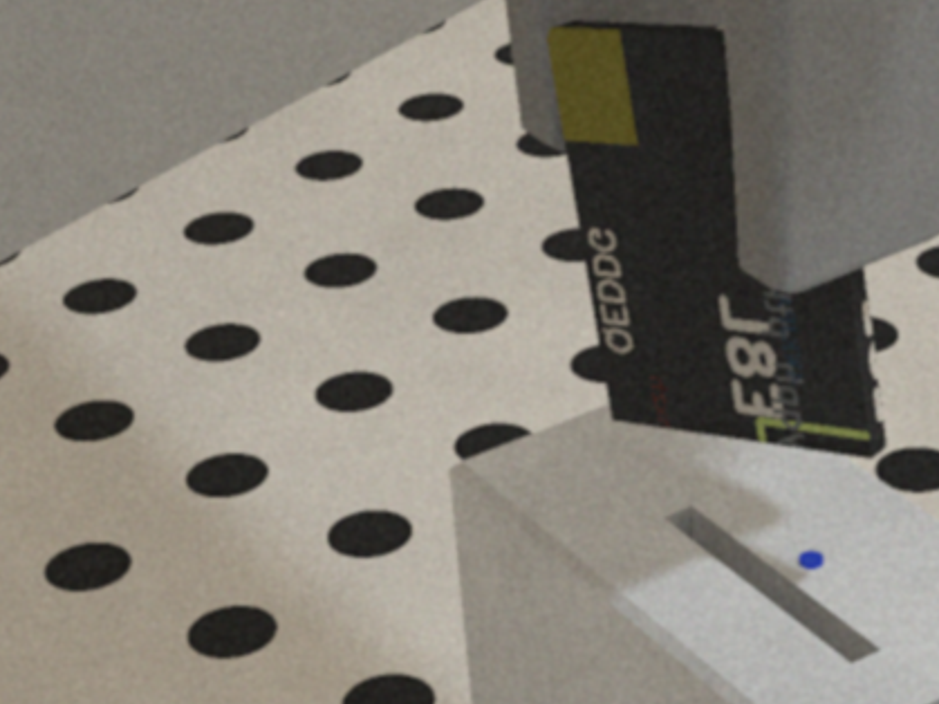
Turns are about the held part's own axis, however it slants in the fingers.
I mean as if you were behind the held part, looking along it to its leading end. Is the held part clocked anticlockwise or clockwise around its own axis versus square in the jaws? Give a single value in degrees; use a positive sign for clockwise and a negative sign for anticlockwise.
-21
